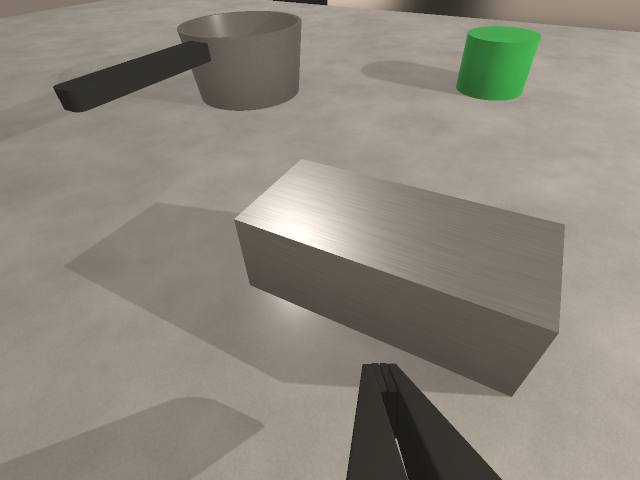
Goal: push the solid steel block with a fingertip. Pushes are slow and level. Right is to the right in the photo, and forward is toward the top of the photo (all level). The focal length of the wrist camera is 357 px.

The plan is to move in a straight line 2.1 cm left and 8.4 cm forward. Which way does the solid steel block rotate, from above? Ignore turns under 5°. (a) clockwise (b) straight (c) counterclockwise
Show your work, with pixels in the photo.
The push goes from (379, 383) to (315, 220).
In the photo, it goes mostly up.
The center of mass is at (389, 258). Projected to the push's height, it's at (390, 250).
The push's line passes left of the center of mass.
Pushing up, left of the center of mass, turns it clockwise.
Answer: a

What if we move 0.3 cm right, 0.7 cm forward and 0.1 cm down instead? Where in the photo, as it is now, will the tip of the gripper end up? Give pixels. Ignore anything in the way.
(384, 365)

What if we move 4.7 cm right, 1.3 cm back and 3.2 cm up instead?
(600, 367)
